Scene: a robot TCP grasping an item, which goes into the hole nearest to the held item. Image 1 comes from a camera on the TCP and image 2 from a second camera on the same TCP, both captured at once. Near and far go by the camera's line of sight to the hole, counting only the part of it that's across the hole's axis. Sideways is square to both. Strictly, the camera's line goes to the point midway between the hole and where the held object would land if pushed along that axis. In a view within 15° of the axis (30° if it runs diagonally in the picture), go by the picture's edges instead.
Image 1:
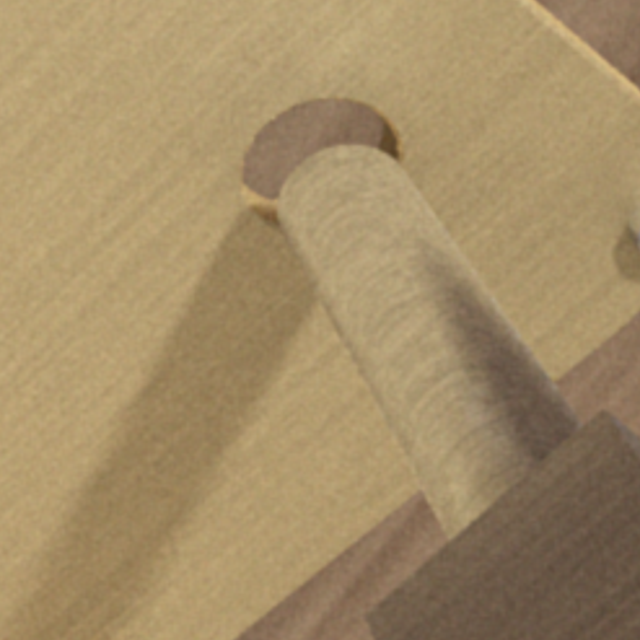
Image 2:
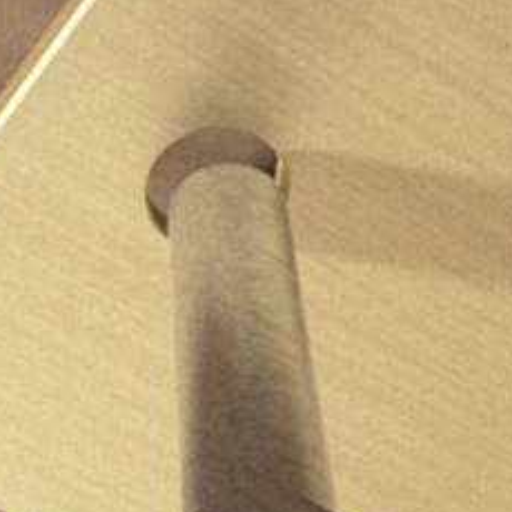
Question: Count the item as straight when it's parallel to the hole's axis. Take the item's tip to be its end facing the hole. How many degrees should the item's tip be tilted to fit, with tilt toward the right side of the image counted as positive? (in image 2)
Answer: -6°
